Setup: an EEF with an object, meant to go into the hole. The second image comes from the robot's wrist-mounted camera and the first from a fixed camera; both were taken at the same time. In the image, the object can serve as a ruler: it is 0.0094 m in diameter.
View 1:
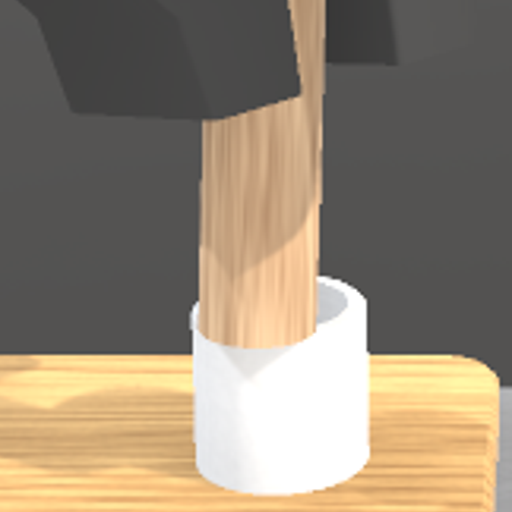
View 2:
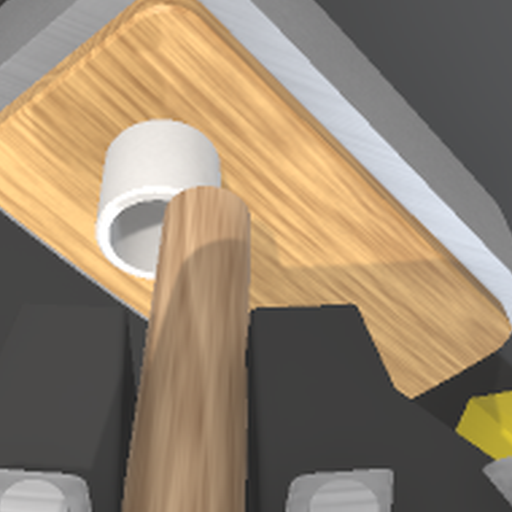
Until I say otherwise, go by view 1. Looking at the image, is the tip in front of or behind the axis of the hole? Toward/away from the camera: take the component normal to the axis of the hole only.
In front

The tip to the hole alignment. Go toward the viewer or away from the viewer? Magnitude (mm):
6 mm away

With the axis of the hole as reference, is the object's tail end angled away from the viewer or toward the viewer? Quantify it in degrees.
3° away

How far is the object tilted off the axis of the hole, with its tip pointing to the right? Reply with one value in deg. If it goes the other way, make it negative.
-3

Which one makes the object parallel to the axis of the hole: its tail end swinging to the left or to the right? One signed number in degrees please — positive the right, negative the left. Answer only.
-3
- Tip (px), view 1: (257, 327)
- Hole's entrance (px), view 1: (279, 304)
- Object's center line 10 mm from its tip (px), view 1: (260, 206)
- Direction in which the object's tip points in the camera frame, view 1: [-0.04, 0.99, 0.10]
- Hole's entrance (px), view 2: (159, 238)
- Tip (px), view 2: (207, 219)
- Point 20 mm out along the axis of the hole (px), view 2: (153, 378)
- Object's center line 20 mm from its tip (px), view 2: (195, 361)
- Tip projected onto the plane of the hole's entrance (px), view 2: (207, 216)
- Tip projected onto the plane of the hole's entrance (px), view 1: (257, 333)
